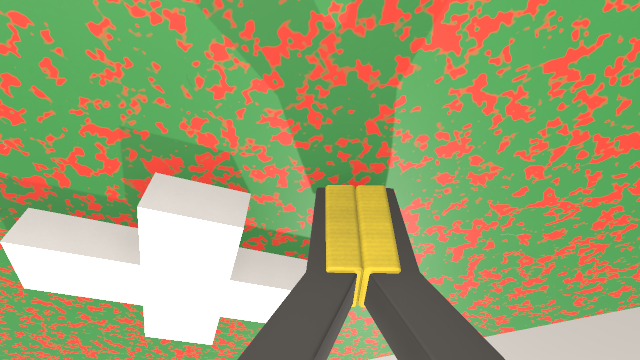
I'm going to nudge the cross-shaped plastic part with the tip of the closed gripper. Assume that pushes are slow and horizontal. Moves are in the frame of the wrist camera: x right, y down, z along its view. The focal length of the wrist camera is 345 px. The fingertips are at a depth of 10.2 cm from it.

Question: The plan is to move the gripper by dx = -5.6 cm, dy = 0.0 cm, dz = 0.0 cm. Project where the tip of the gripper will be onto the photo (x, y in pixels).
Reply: [164, 205]

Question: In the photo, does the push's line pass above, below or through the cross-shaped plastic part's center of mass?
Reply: Above it

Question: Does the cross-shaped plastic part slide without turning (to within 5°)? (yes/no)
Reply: no
